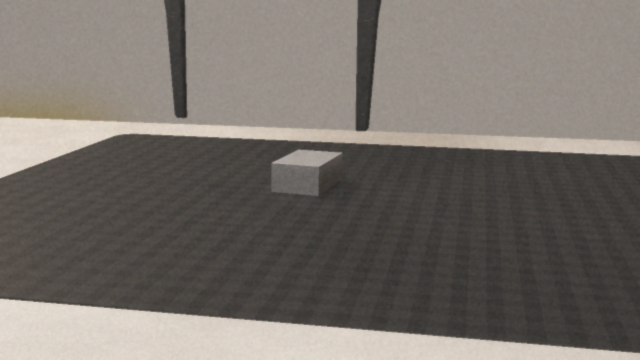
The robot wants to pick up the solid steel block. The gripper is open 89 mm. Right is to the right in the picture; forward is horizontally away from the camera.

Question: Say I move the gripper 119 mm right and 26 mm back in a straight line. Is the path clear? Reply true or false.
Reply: true
